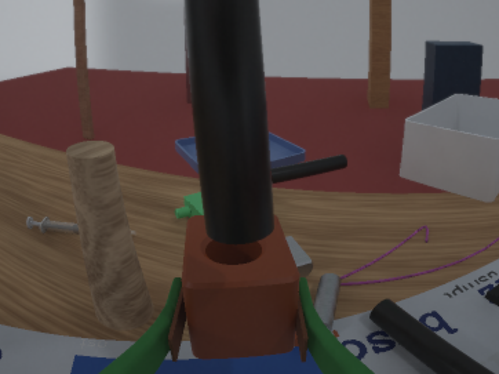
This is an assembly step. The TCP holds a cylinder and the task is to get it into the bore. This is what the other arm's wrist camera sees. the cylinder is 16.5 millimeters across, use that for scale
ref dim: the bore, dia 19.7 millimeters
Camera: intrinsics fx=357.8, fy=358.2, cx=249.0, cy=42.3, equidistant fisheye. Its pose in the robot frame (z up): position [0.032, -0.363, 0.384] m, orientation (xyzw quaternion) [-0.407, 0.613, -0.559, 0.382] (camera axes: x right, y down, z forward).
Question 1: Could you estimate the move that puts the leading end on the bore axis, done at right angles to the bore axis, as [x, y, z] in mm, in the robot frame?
[30.1, -8.4, -1.6]
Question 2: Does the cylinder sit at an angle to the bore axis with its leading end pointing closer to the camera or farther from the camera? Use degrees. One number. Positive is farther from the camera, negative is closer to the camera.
-3
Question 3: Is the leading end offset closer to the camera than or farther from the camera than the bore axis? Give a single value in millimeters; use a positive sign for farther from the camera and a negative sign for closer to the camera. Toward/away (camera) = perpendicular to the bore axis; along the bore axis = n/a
-31.2
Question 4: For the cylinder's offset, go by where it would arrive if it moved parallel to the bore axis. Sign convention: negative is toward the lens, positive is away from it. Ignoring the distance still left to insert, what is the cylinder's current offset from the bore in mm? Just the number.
-31.2
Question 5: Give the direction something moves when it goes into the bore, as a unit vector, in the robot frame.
[-0.05, 0.02, -1.00]
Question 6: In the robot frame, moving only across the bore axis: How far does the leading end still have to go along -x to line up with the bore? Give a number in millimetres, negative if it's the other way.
-30.1
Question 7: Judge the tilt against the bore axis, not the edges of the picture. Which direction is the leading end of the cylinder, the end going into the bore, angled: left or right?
right
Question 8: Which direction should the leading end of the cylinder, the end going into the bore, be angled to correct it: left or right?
left
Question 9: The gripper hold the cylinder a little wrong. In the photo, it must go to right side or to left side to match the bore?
Left side
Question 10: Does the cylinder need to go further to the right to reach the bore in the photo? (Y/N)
N
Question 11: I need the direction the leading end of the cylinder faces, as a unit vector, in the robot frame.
[-0.11, -0.02, -0.99]
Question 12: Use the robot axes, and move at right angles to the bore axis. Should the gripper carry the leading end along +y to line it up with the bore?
No
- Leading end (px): (240, 227)
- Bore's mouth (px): (233, 245)
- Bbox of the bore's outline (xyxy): [205, 231, 262, 261]
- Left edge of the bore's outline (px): (205, 245)
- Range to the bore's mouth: 13.0 cm
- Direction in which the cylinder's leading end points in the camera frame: [0.07, 1.00, -0.01]
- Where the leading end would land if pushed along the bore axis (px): (242, 305)
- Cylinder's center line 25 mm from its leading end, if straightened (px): (238, 129)
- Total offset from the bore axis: 31.3 mm
